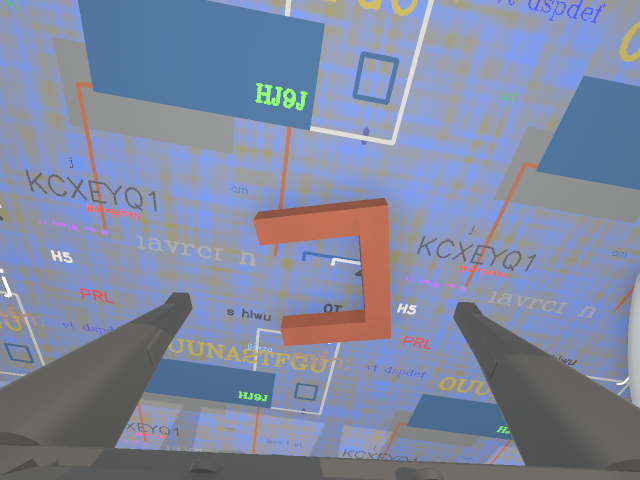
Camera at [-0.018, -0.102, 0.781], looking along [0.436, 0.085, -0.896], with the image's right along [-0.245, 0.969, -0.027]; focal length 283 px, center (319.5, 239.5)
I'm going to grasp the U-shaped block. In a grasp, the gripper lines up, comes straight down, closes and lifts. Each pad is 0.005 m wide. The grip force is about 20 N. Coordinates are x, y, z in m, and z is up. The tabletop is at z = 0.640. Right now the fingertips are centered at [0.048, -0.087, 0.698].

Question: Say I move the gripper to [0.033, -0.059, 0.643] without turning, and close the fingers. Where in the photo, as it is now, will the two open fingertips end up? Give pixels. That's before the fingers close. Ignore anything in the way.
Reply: [290, 224] and [475, 230]

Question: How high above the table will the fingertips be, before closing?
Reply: 0.003 m

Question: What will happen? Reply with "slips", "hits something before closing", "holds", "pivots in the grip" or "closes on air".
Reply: hits something before closing

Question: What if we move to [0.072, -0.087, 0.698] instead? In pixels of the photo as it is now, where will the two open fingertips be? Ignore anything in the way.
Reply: [188, 346] and [427, 355]

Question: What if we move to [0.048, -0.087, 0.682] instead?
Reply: [208, 276] and [439, 284]

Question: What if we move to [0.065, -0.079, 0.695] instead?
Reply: [211, 332] and [449, 341]
